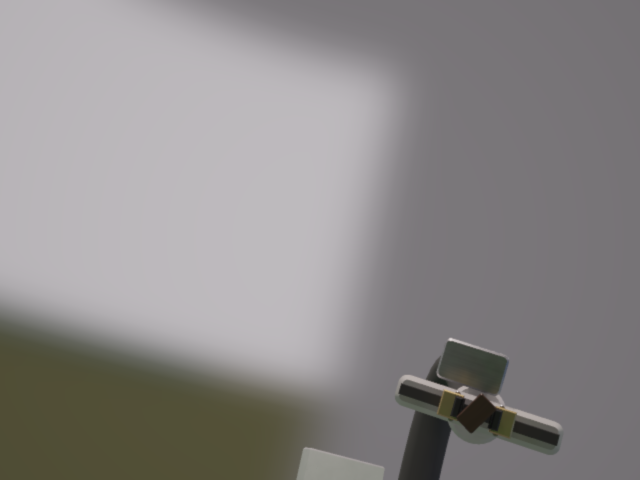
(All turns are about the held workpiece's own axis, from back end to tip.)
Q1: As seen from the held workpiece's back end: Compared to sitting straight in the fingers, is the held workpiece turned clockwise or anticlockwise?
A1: anticlockwise
